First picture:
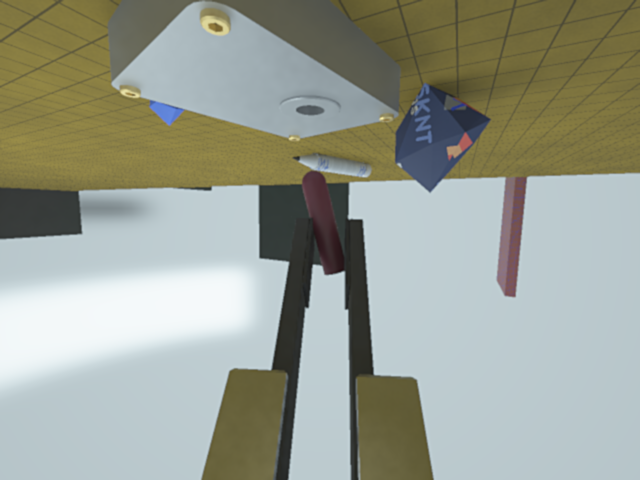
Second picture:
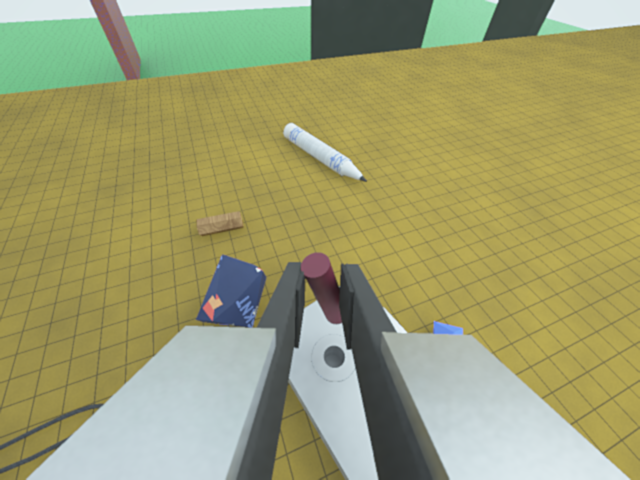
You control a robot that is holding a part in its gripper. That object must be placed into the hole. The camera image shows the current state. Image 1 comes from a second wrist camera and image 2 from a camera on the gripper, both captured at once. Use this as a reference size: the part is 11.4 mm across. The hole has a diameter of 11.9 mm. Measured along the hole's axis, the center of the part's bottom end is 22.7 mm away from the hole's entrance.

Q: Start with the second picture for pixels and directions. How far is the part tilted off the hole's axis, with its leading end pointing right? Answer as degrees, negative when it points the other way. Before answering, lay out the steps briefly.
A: Leading end at (338, 317)
30 mm back along its center line: (325, 288)
If it were straight, that would be at (343, 287)
The difference has a component of 17.3 px left
At about 2.35 px/mm, that's 17.3 / 2.35 = 7.4 mm
Its rear end leans asin(7.4 / 30) = 14° that way, so its leading end points right
Final answer: +14
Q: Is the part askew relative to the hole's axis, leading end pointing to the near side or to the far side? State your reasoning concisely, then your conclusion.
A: Leading end at (338, 317)
30 mm back along its center line: (325, 288)
If it were straight, that would be at (343, 287)
The difference has a component of 3.8 px to the near side
At about 2.05 px/mm, that's 3.8 / 2.05 = 1.9 mm
Its rear end leans asin(1.9 / 30) = 4° that way, so its leading end points to the far side
Final answer: far side
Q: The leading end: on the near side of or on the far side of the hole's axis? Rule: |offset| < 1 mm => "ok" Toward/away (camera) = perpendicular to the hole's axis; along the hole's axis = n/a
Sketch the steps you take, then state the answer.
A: The second picture: leading end at (338, 317), hole at (334, 356)
The first picture: leading end at (311, 171), hole at (310, 110)
Let g be the gap along the axis, d the offset away from the second picture's camera, and s the offset to the right in the second picture
s ≈ -1.9 mm
In the second picture it looks 18.3 mm out along the axis: 0.3 g + 0.95 d + 0.02 s = 18.3
In the first picture it looks 25.4 mm out along the axis: 0.95 g + 0.32 d - 0.03 s = 25.4
Solving: g = 22.6 mm, d = 12.2 mm
Final answer: far side
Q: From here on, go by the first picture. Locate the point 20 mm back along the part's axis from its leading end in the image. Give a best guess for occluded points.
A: (321, 213)
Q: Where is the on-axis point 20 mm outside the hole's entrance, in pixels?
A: (309, 160)
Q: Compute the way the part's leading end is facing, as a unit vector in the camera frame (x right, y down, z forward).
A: [-0.24, -0.97, -0.08]
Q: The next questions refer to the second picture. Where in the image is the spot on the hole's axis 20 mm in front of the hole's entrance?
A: (337, 343)
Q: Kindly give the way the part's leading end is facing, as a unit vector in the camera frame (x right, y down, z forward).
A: [0.23, 0.62, 0.75]
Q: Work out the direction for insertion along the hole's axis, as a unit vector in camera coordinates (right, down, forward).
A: [-0.03, 0.64, 0.77]
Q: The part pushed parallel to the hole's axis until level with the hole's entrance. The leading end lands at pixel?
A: (335, 334)
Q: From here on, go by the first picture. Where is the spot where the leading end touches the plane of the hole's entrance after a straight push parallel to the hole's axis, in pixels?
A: (311, 120)
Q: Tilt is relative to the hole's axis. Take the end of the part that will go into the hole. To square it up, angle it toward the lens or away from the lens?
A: Toward the lens
